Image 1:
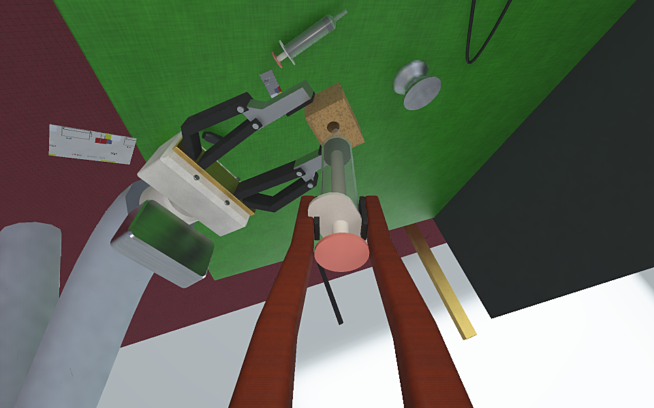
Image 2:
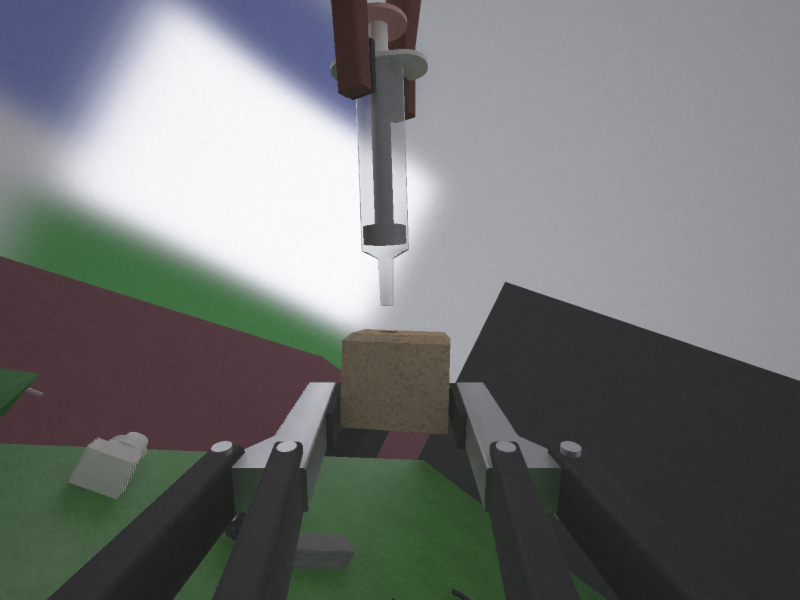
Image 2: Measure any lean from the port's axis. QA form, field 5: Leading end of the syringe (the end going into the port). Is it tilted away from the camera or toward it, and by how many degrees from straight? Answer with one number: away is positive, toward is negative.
2.8°
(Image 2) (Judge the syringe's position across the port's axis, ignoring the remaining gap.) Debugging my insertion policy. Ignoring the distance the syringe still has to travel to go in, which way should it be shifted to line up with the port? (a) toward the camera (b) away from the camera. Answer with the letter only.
a
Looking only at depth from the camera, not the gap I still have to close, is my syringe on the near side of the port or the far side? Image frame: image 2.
It's on the far side.
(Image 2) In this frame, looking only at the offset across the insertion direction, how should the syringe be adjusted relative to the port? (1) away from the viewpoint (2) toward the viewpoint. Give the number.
2
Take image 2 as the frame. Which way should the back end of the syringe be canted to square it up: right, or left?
It should be canted right.
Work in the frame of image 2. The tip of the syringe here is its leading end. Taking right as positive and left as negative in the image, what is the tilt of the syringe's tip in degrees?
3.5°
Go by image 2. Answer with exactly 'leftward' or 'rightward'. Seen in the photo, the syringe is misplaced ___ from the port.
leftward
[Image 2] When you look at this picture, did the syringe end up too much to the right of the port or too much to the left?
left
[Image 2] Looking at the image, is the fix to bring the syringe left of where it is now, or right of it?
The fix is to bring it right.
